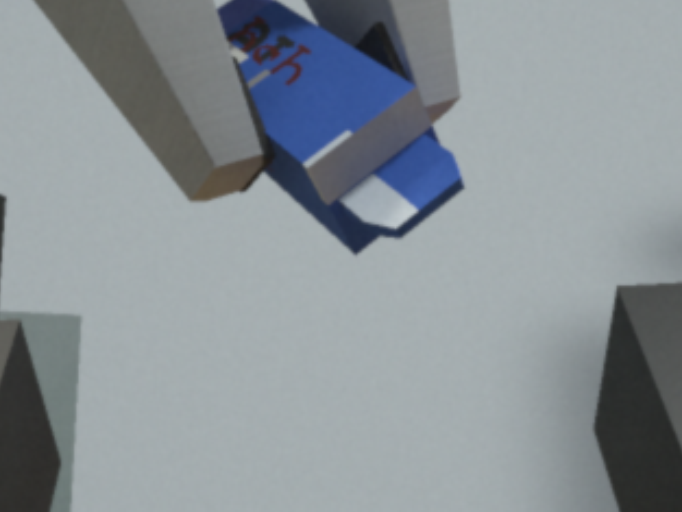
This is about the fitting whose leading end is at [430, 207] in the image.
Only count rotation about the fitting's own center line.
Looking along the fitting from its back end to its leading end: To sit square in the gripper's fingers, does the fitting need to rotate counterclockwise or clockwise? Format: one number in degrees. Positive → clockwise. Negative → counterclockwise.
-23.5

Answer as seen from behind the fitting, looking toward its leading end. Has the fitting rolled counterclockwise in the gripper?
No
